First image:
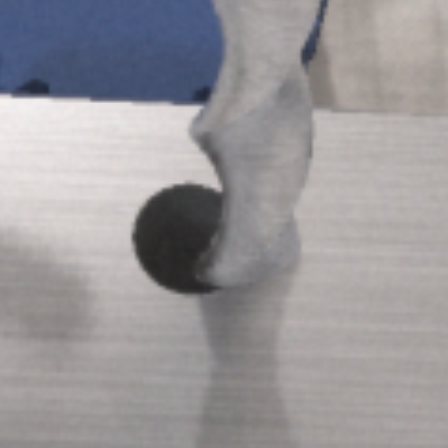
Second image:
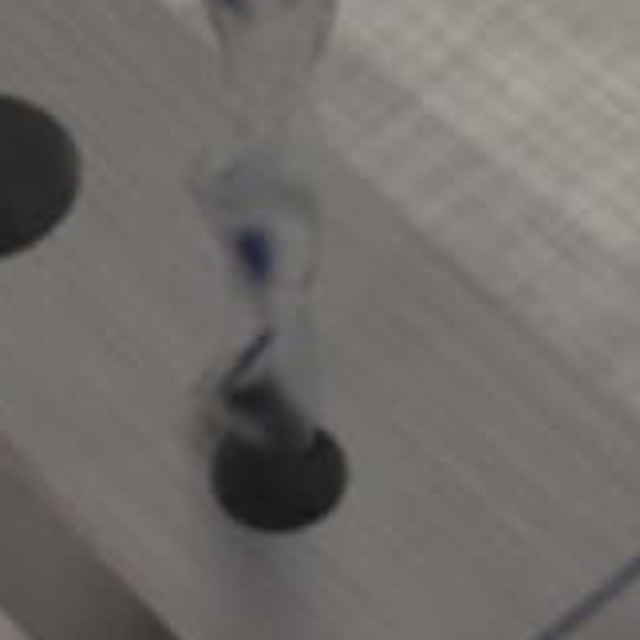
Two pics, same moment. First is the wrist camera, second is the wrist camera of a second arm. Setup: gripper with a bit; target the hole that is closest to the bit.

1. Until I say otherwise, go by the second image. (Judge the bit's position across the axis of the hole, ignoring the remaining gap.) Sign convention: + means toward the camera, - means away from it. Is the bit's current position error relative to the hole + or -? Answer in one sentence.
The error is -.
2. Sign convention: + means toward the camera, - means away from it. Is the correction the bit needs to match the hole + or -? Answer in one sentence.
The correction is +.
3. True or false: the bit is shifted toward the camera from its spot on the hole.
False
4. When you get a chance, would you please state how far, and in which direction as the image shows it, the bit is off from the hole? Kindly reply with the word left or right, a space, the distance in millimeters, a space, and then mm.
left 1.9 mm
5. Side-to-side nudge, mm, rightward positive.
1.9 mm
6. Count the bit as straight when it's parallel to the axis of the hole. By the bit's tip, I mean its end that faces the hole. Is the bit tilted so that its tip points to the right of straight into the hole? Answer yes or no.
no
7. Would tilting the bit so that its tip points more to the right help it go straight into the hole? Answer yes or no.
yes
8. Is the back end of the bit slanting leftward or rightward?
It slants rightward.
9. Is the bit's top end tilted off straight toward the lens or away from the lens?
Toward the lens, 4.8 degrees.
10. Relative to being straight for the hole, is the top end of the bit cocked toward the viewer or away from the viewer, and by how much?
Toward the viewer, 4.8°
